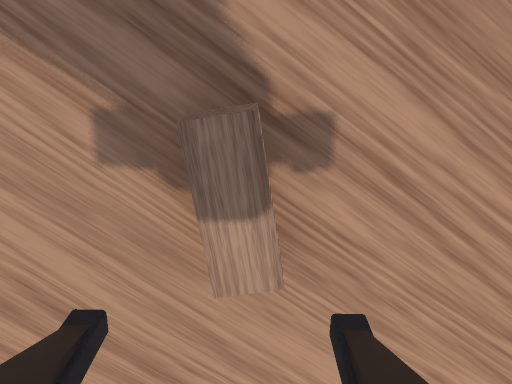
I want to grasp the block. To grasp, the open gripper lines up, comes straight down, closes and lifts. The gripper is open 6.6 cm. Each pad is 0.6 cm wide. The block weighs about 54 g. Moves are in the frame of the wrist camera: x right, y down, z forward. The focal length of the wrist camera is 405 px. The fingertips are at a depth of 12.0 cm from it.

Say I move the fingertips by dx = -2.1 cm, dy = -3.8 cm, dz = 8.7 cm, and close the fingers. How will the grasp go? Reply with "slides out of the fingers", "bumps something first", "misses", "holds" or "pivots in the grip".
bumps something first
